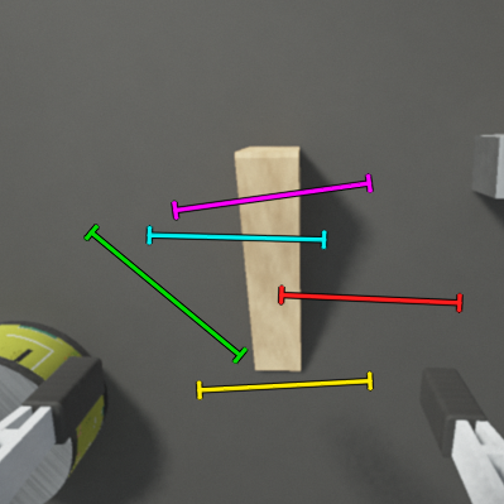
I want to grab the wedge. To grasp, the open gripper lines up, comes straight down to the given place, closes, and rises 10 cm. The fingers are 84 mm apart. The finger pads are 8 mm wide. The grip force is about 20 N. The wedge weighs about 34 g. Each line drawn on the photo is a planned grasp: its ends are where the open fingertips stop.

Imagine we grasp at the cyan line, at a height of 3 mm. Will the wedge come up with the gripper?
Yes
